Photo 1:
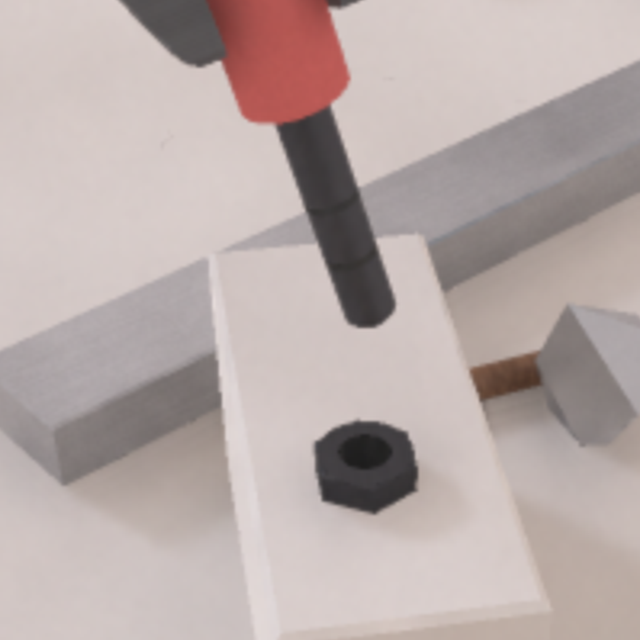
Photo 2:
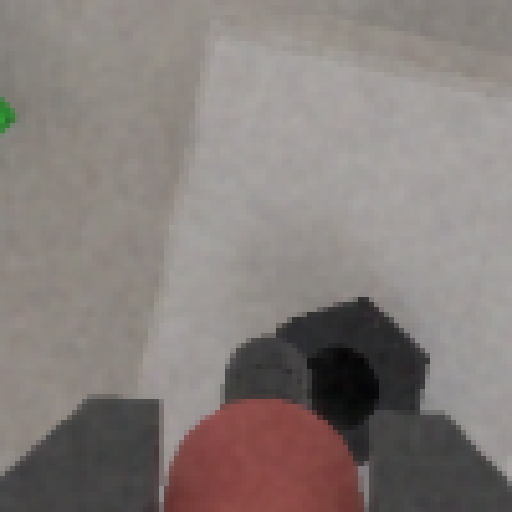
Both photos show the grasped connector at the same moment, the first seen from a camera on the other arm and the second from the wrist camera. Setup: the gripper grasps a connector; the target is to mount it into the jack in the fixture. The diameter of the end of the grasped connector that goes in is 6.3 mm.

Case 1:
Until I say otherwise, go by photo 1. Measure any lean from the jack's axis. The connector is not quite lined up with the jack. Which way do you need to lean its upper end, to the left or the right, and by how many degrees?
To the right, 15°

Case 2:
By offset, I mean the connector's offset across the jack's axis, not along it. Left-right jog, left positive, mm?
1.3 mm

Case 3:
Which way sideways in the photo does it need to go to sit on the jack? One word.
left

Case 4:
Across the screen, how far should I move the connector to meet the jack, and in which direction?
1.3 mm to the left

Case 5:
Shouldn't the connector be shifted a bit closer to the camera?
No

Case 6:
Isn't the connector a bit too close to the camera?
Yes

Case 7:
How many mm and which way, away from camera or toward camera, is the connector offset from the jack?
4.6 mm toward the camera.
